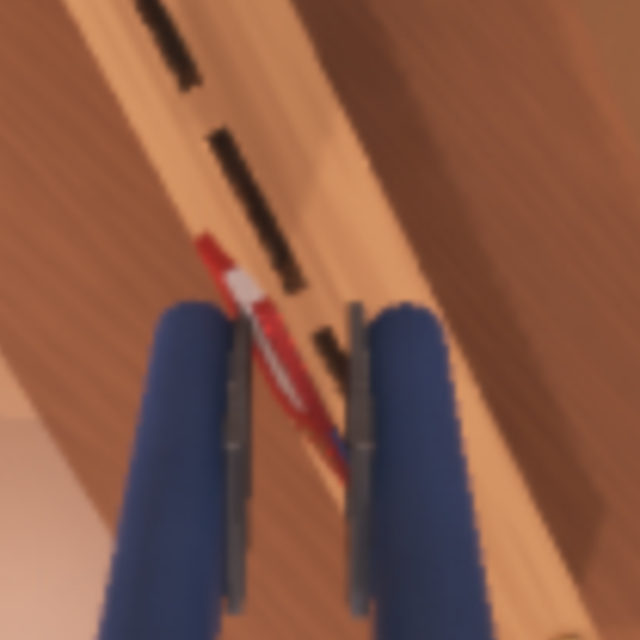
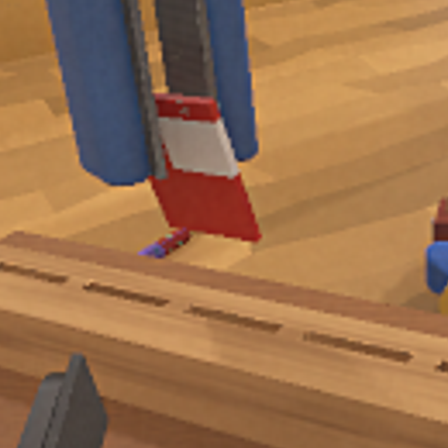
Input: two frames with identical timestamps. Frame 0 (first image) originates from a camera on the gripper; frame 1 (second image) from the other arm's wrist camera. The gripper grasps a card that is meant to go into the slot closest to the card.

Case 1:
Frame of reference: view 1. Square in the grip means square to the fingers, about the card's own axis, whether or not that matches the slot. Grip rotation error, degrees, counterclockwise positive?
+26°
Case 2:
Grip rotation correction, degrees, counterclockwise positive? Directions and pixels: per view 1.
-26°
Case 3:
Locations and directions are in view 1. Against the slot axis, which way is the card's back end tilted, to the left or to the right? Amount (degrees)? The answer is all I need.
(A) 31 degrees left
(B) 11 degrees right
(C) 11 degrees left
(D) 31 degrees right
B
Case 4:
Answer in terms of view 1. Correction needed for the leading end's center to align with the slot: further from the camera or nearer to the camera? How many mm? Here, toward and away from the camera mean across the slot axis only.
nearer, 7 mm
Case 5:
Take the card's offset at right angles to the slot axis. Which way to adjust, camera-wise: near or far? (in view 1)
Near.
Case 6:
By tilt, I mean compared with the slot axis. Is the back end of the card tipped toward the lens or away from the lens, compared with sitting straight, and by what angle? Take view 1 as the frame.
Toward the lens, 3°
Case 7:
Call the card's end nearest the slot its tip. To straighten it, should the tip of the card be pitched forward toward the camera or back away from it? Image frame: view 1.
The tip should be pitched forward toward the camera.
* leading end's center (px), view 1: (241, 316)
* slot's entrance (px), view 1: (258, 213)
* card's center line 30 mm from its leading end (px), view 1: (309, 397)
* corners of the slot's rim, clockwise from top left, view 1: (204, 137), (227, 125), (310, 286), (288, 297)
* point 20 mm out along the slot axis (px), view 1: (271, 267)
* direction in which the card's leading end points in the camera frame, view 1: [-0.25, -0.28, 0.93]
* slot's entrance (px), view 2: (232, 318)
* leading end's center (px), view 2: (214, 232)
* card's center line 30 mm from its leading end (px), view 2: (164, 105)
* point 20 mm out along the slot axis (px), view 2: (213, 236)
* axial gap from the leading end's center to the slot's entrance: 17 mm
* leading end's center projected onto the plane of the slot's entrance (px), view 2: (229, 299)
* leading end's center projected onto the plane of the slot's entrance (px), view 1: (232, 267)
